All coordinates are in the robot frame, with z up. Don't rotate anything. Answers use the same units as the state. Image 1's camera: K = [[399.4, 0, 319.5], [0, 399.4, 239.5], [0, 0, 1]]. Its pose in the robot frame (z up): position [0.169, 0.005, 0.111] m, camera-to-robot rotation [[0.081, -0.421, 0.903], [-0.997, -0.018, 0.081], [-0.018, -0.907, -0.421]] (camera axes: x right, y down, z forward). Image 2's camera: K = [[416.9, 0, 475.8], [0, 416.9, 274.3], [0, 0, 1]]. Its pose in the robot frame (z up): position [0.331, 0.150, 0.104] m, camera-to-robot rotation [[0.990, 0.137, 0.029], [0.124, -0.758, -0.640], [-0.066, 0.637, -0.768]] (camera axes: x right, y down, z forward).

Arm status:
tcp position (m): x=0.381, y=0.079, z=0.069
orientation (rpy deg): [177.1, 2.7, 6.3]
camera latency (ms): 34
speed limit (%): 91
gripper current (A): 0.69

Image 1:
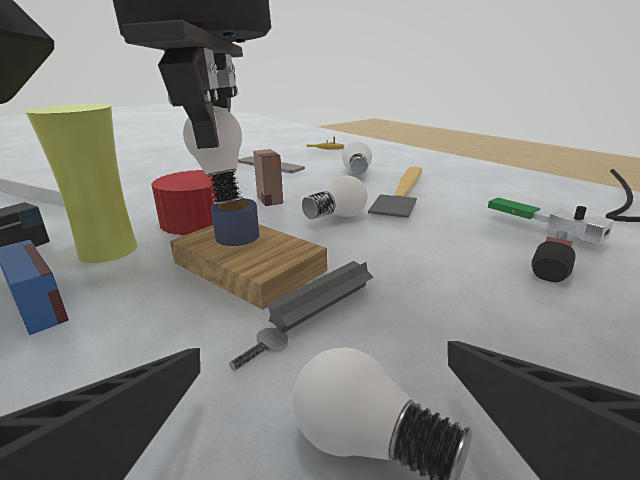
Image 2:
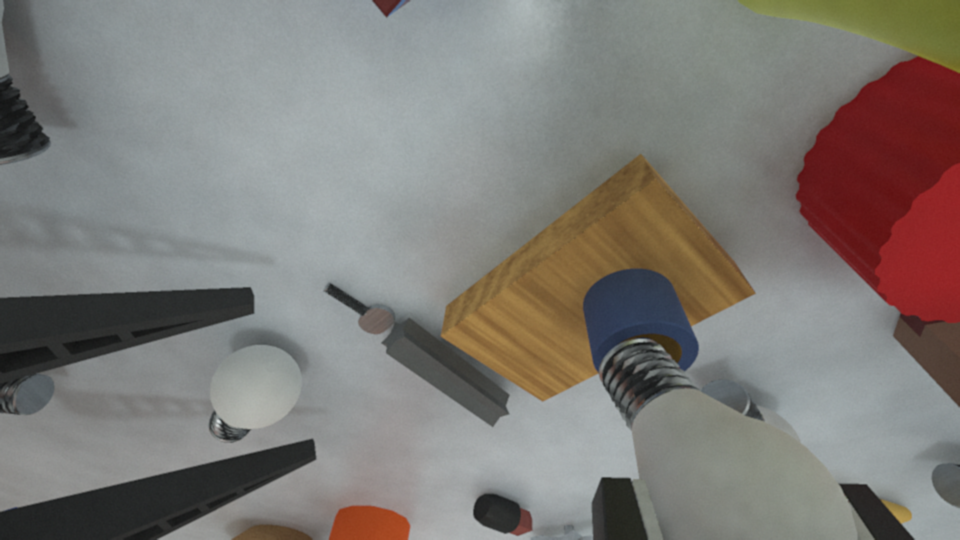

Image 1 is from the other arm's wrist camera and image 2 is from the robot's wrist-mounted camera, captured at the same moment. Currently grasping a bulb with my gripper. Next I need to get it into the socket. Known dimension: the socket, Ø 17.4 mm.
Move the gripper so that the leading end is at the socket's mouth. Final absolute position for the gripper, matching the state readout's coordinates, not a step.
x=0.386, y=0.078, z=0.065
